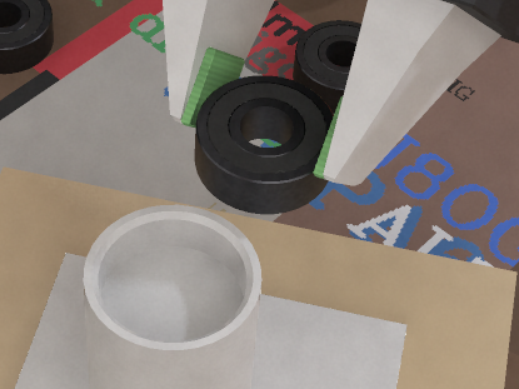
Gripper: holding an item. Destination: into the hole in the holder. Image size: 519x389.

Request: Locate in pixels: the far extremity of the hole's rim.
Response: [177, 215]
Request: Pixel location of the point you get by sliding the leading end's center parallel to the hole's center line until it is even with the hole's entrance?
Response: [262, 165]
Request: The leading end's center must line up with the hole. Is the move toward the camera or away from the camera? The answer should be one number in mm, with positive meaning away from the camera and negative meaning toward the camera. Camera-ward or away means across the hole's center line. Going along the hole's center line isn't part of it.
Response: -26.4
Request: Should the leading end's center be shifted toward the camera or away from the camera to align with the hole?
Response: toward
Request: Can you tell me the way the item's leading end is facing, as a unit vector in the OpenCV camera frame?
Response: [-0.04, 0.65, 0.76]
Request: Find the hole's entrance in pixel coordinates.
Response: [172, 274]
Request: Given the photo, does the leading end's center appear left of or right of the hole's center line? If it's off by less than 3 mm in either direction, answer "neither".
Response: right
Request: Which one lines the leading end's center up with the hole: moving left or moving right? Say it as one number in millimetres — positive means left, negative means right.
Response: 15.3
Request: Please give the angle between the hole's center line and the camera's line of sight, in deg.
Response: 36
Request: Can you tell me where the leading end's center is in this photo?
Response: [263, 158]
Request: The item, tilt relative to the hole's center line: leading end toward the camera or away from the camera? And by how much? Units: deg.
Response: 2° away
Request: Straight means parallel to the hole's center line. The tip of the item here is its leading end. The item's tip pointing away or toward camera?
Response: away
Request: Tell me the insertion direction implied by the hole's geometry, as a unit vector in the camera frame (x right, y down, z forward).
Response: [-0.04, 0.67, 0.74]
